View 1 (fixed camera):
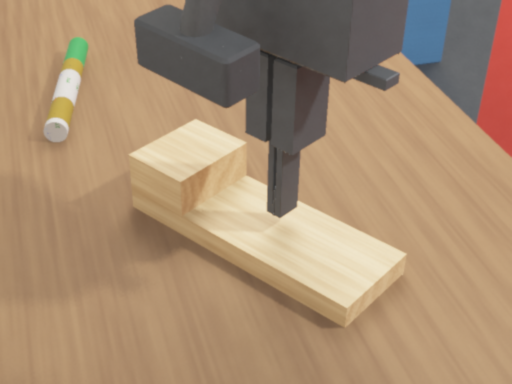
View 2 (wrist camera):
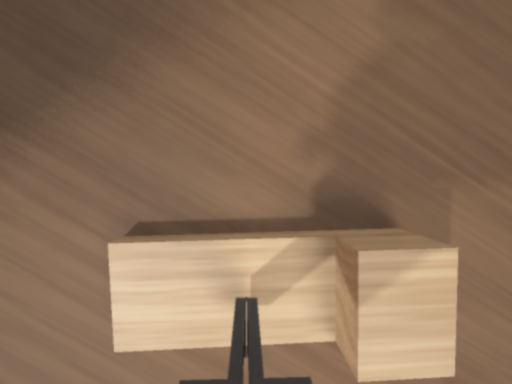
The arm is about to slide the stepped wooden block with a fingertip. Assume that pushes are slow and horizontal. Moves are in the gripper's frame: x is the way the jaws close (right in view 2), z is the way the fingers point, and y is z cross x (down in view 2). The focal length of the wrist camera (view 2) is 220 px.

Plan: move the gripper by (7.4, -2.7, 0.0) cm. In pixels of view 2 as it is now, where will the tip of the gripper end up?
(401, 255)

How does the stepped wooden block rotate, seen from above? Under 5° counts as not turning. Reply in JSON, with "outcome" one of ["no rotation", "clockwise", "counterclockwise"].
{"outcome": "no rotation"}

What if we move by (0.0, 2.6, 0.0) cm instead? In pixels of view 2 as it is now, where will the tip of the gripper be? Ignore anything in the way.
(245, 364)

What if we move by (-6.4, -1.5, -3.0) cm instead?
(48, 327)
